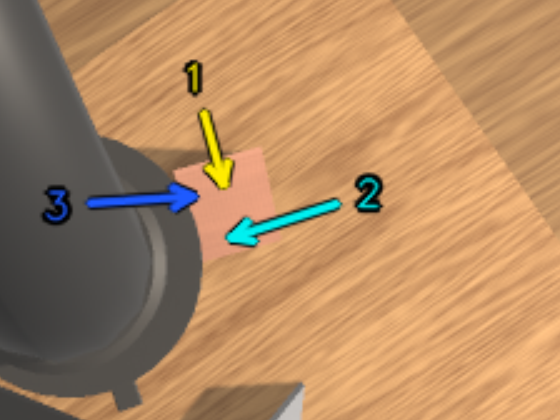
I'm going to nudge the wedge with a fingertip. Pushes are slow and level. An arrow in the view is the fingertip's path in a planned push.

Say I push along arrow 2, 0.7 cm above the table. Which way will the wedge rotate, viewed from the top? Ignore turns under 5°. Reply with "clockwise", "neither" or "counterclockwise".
clockwise
